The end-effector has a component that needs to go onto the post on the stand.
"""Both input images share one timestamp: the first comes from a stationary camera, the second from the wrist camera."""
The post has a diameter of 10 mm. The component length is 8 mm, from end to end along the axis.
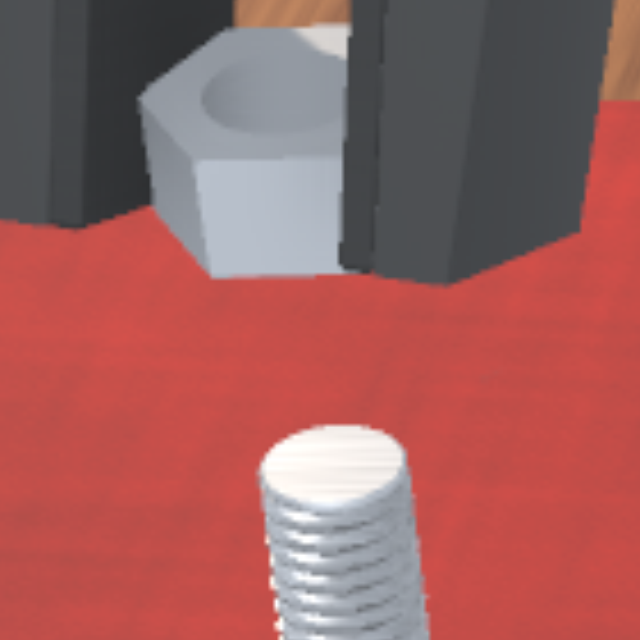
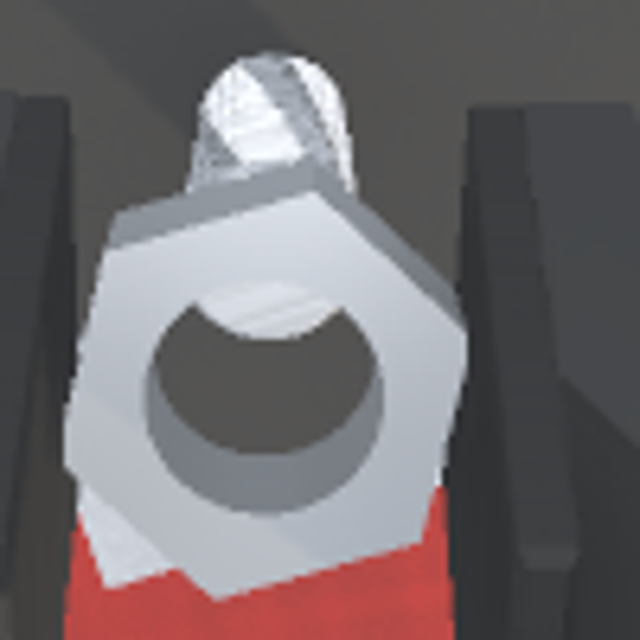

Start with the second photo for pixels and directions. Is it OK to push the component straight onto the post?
Yes. It's lined up and straight, so slide it straight on.
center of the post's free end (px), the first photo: [332, 463]
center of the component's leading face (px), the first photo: [300, 210]
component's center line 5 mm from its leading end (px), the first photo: [291, 141]
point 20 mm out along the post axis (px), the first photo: [298, 194]
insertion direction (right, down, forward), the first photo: [0.04, 0.79, 0.62]
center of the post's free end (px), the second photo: [268, 253]
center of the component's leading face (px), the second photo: [264, 348]
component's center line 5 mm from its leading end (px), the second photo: [264, 377]
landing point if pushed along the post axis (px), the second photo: [268, 253]
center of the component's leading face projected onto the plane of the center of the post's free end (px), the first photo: [333, 463]
